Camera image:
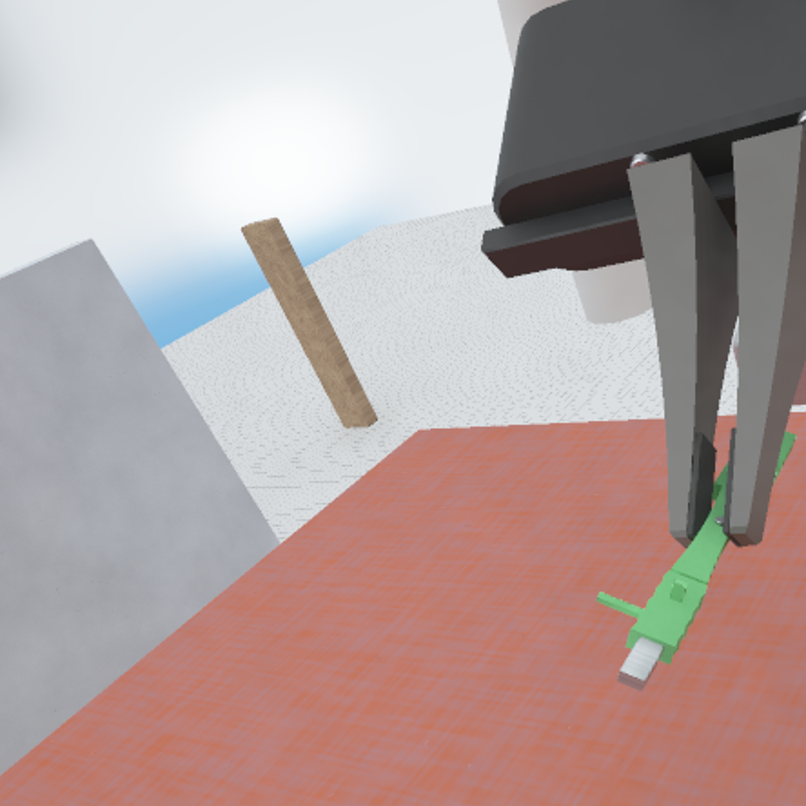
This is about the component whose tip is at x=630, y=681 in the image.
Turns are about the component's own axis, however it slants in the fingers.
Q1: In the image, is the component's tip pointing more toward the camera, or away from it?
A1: Toward
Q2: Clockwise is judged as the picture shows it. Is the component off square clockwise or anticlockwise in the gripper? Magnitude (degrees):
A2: 29 degrees clockwise
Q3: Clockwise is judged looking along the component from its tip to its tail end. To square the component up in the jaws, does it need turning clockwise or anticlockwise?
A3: Anticlockwise
